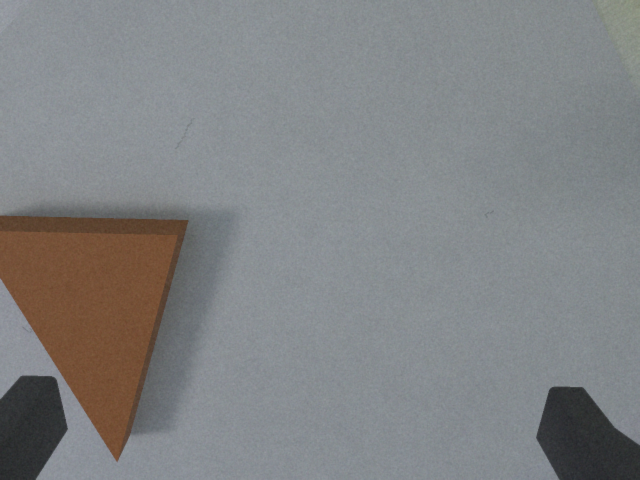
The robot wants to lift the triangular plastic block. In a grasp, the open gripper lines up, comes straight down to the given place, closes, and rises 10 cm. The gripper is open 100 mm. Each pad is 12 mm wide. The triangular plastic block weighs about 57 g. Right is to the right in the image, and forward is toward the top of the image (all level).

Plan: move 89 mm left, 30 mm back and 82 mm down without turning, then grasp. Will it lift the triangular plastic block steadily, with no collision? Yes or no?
Yes

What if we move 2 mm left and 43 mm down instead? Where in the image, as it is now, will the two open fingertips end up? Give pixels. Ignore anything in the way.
(131, 298) and (470, 306)

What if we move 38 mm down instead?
(130, 308) and (482, 316)
